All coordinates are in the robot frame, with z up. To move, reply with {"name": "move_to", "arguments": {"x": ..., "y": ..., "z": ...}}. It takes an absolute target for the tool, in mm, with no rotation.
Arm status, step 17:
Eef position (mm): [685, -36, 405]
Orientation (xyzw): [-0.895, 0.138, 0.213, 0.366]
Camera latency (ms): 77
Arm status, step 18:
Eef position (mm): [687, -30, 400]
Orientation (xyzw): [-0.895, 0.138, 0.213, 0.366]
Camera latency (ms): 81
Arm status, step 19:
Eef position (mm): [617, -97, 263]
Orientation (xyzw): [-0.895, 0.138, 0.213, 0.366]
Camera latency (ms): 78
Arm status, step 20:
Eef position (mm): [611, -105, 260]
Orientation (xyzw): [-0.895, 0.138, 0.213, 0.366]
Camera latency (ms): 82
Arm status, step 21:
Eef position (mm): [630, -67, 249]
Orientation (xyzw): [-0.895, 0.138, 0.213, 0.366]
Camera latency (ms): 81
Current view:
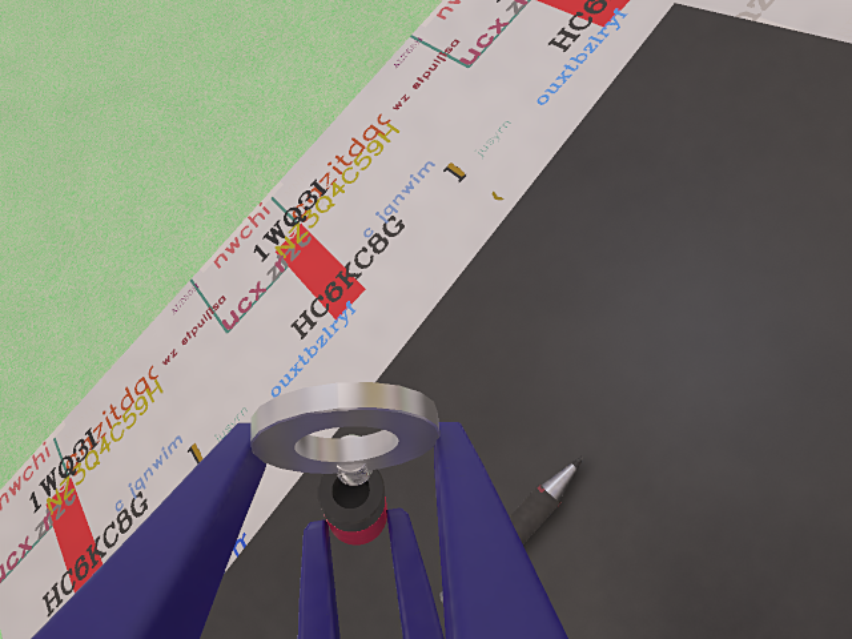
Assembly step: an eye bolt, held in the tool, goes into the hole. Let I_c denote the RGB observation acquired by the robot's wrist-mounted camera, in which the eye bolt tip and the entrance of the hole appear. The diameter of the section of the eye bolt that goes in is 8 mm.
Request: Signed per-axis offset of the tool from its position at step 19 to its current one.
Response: [13, 30, -14]
